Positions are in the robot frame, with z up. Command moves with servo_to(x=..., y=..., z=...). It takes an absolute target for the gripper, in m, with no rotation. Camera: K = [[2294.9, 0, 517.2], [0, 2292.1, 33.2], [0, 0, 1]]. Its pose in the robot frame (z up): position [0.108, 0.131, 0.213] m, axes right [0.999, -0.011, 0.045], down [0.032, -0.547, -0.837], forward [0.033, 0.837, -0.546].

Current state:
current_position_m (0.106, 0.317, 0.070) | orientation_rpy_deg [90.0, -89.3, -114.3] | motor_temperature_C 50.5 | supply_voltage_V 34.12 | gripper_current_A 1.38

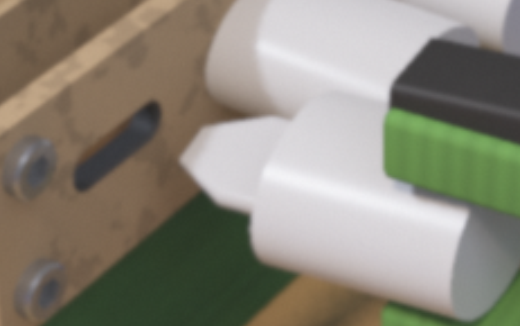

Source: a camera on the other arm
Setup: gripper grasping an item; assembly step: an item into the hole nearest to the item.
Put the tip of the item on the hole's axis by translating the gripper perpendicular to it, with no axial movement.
servo_to(x=0.104, y=0.313, z=0.070)
